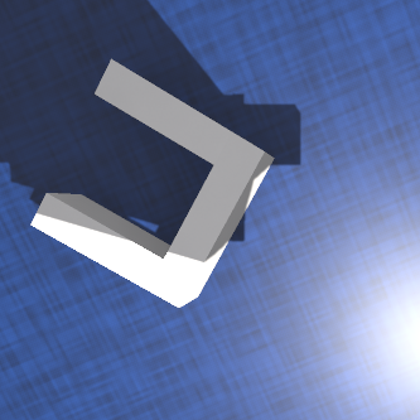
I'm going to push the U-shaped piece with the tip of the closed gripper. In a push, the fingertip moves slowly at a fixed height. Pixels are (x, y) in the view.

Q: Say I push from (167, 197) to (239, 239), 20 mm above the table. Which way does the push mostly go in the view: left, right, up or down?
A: right

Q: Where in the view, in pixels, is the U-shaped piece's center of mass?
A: (172, 197)

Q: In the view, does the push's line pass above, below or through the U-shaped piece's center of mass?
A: Through it

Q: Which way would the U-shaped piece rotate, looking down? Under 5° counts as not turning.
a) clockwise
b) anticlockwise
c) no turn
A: c
